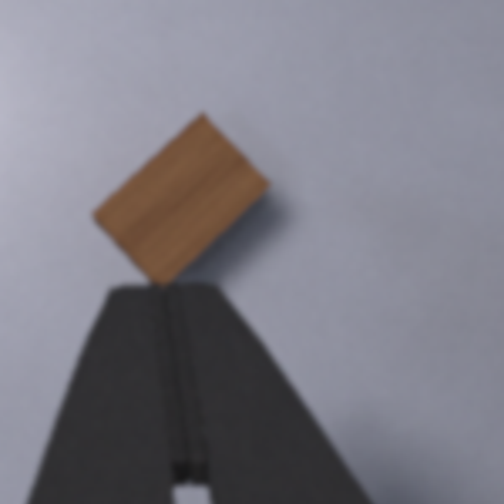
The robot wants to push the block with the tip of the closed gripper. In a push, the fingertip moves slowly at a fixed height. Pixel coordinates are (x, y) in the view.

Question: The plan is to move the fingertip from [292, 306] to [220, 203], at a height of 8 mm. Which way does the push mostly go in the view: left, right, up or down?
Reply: up

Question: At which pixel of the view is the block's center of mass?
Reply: [178, 203]

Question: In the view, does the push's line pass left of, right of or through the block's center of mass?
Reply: Right of it

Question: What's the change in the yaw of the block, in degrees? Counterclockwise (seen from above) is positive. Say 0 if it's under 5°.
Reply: 15
